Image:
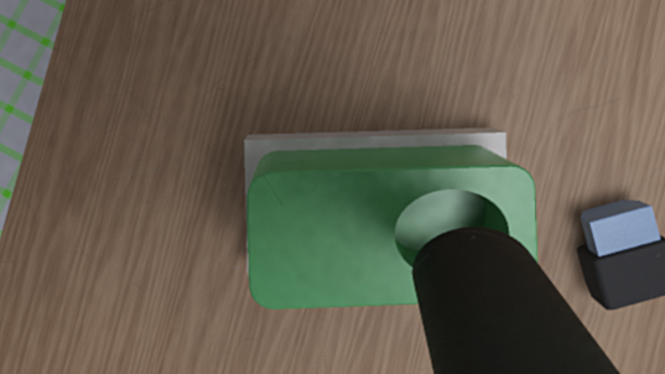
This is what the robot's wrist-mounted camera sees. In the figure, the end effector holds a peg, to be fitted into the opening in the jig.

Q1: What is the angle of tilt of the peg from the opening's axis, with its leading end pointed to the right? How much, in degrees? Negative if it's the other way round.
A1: 4
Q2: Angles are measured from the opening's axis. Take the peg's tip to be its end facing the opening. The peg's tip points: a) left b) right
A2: b
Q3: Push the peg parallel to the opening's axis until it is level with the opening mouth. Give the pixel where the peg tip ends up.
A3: [447, 238]
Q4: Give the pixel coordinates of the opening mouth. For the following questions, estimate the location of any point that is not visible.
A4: [452, 234]
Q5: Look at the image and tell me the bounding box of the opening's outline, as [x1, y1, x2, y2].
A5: [394, 189, 508, 279]
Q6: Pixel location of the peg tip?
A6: [473, 272]
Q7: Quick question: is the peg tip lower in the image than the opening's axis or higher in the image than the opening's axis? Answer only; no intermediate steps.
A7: lower
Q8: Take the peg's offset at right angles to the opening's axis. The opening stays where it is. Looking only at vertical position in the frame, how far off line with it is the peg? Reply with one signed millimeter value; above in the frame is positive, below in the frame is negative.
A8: -1.3 mm
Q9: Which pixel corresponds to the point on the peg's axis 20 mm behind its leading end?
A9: [491, 310]
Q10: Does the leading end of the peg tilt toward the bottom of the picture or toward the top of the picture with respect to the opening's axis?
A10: up
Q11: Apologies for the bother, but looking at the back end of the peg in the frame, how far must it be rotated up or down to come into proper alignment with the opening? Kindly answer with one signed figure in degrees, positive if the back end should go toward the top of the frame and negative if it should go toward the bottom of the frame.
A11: +3°
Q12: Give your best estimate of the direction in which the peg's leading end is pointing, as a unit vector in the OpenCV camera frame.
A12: [0.05, -0.03, 1.00]
